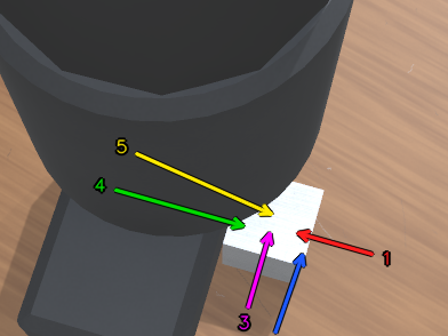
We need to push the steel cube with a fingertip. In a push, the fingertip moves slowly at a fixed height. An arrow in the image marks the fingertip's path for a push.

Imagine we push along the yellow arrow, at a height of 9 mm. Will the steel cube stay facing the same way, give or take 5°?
No.

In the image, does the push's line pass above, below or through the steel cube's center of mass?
Above it

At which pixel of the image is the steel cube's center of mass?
(271, 228)

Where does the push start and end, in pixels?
From (136, 153) to (270, 213)
